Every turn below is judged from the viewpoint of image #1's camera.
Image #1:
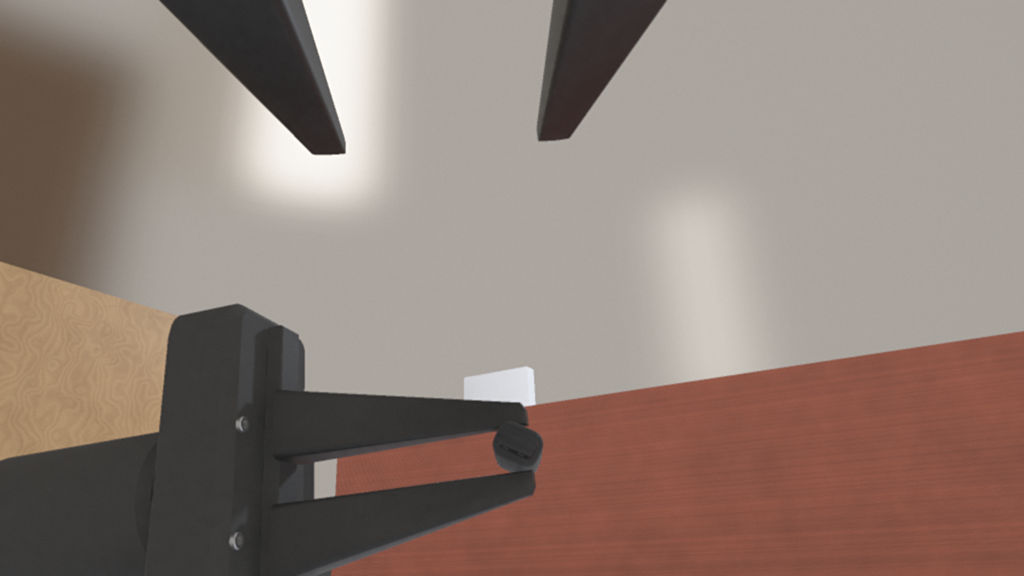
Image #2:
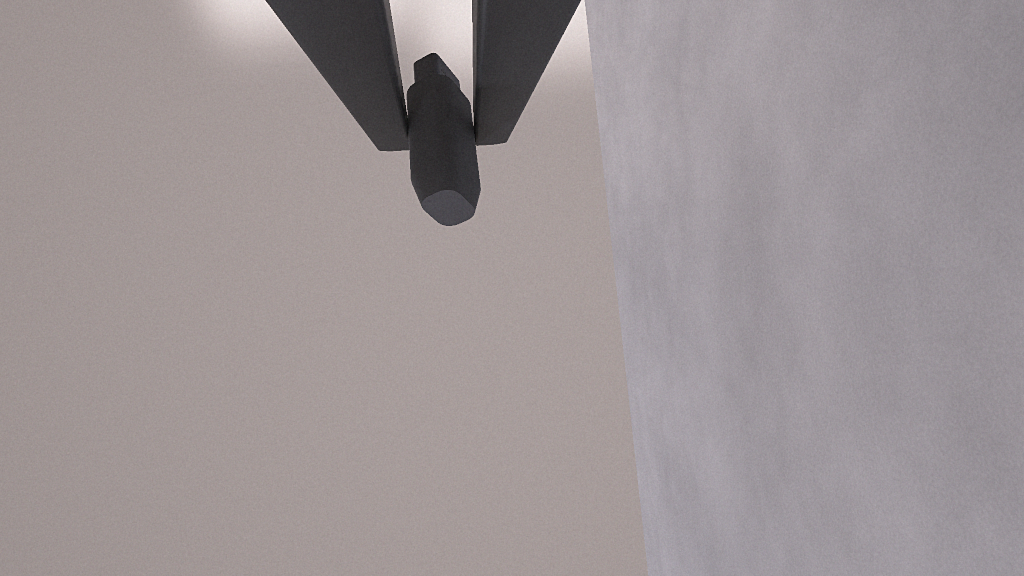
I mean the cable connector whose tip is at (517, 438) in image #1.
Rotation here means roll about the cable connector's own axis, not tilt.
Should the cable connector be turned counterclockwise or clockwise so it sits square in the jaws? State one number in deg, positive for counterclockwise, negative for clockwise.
30
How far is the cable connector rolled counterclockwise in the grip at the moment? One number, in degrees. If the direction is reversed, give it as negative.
-30
